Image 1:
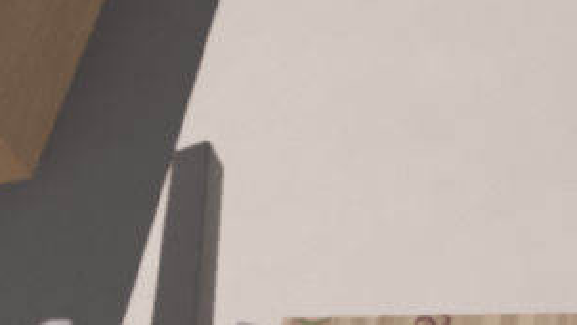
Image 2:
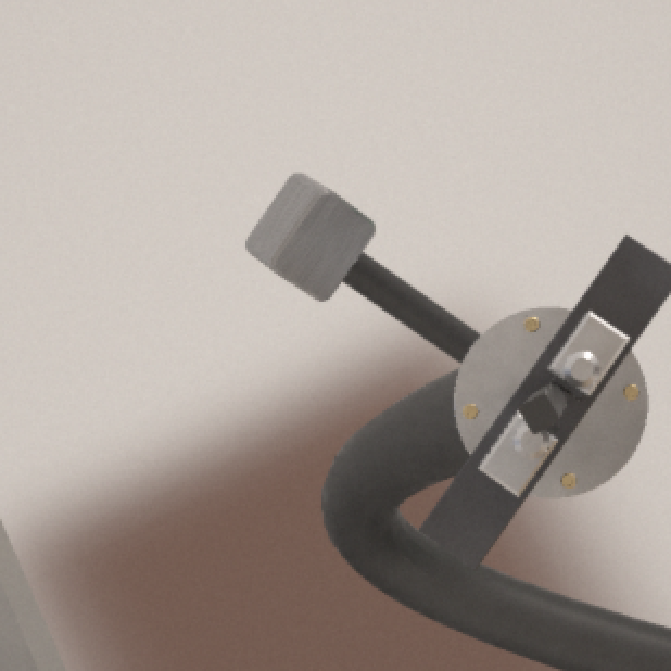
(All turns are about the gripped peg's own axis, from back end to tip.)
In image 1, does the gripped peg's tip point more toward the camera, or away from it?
away

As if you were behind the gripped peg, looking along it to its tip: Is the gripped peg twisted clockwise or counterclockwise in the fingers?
counterclockwise

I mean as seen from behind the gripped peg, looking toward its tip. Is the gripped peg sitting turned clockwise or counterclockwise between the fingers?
counterclockwise

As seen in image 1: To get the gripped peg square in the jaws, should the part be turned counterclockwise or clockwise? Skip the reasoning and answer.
clockwise
